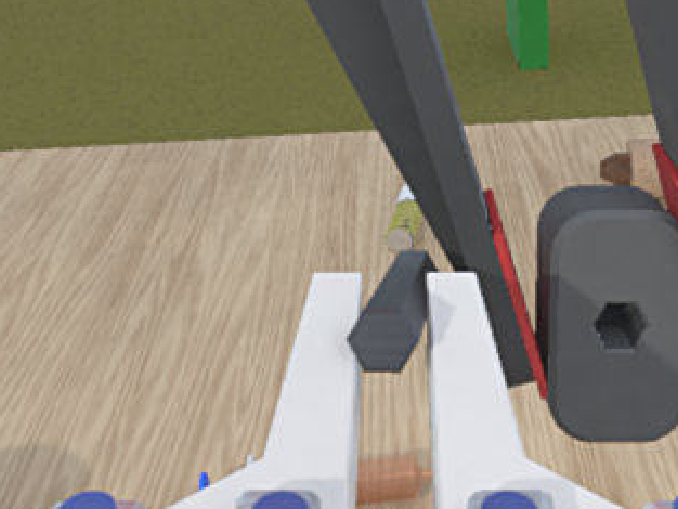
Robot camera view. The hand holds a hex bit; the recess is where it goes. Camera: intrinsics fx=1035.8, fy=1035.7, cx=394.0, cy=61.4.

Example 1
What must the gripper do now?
Tilt the hex bit's tail end 2° right and 10° farther from the camera, pivoting on its tip. Shift the hex bit 25.6 mm right and 18.2 mm farther from the camera. Then guide it straight in.
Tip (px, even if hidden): (413, 273)
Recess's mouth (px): (620, 327)
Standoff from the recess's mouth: 2.4 mm
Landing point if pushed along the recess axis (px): (413, 267)
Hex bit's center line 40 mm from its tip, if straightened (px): (421, 398)
